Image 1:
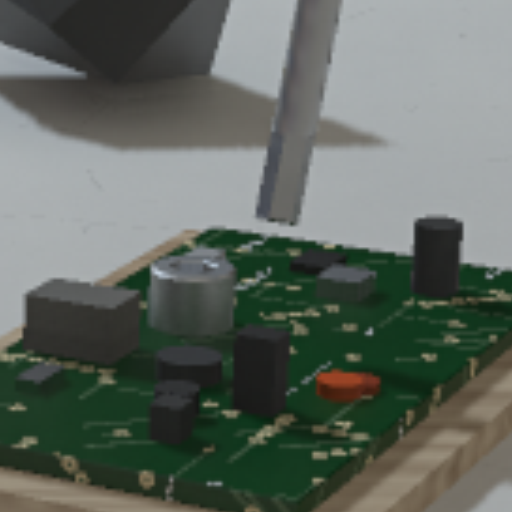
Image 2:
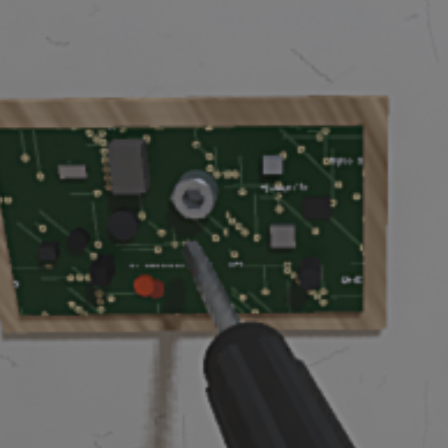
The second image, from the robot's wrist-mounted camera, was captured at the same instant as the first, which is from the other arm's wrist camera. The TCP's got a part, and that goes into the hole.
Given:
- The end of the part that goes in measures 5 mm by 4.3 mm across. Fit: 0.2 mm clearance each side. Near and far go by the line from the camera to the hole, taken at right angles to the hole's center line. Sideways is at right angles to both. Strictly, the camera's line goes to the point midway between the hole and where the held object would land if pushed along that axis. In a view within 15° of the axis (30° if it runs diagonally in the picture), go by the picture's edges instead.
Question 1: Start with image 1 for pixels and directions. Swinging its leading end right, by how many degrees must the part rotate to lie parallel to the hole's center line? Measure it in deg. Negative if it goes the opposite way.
7.9
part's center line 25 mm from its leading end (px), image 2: (212, 292)
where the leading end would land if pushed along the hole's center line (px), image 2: (195, 239)
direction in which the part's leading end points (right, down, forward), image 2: [-0.32, -0.43, 0.84]
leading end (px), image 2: (191, 249)

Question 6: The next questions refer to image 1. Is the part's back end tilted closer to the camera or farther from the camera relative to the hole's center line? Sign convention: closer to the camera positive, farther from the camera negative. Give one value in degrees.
-16.4
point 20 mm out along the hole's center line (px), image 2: (179, 228)
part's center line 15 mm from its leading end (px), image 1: (301, 92)

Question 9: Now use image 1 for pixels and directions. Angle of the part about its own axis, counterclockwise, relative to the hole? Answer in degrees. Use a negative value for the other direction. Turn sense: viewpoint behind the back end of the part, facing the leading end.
0.0

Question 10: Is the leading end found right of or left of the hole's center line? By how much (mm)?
9.0 mm right
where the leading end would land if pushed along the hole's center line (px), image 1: (272, 278)

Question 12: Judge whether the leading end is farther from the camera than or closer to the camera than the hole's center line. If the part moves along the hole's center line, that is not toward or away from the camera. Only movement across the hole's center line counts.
closer
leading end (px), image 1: (275, 222)
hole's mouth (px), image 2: (193, 199)
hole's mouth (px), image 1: (193, 266)
